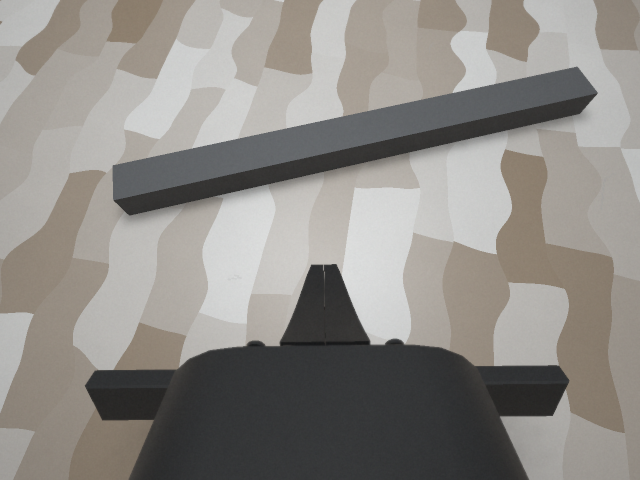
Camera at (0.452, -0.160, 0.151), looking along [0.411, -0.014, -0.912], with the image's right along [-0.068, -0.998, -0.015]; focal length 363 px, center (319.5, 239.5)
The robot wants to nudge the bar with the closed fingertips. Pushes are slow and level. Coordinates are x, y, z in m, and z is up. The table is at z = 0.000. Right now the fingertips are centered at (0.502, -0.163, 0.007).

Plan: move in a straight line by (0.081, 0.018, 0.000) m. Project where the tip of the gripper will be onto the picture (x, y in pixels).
(277, 123)

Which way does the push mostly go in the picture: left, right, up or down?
up

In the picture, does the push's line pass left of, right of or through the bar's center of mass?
Left of it

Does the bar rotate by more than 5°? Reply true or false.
true

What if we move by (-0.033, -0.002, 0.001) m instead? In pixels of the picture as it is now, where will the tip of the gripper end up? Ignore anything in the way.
(336, 353)
